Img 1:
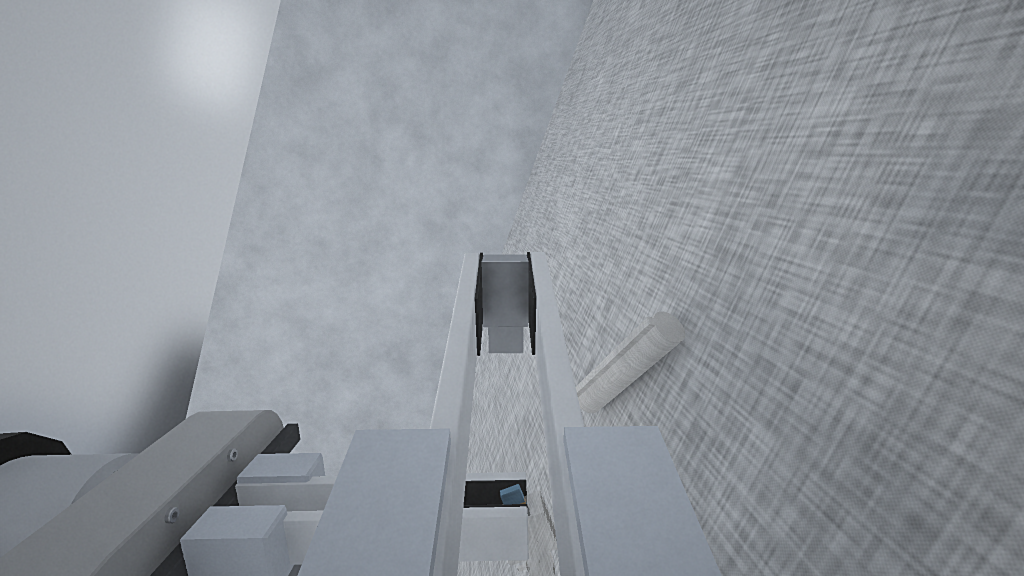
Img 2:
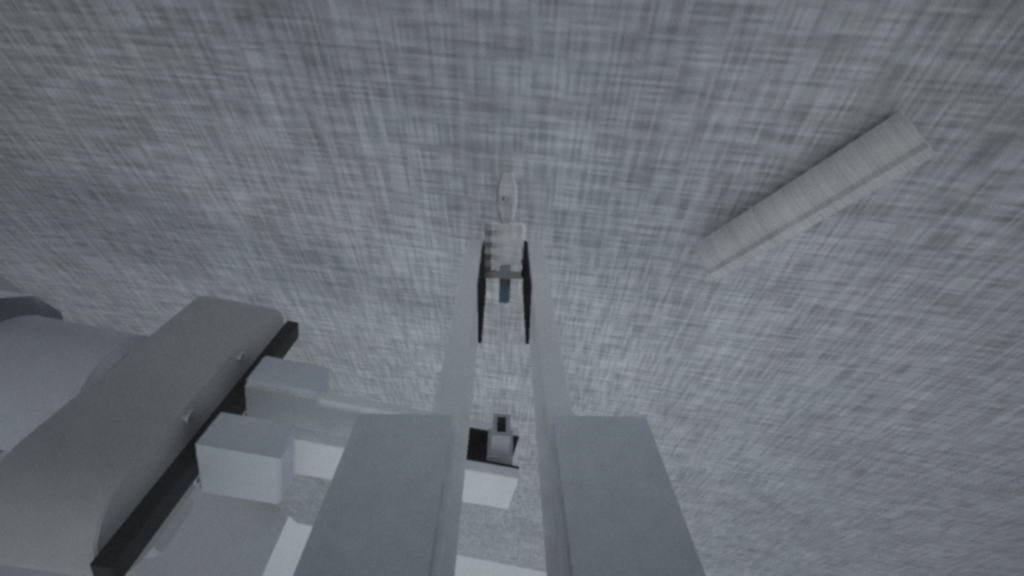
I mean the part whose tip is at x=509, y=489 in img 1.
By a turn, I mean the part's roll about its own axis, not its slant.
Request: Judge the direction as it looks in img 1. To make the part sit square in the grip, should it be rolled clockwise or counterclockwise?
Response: Clockwise

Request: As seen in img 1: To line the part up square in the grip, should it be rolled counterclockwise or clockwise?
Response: Clockwise

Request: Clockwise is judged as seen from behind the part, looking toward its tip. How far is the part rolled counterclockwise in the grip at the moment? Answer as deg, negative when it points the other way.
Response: -5
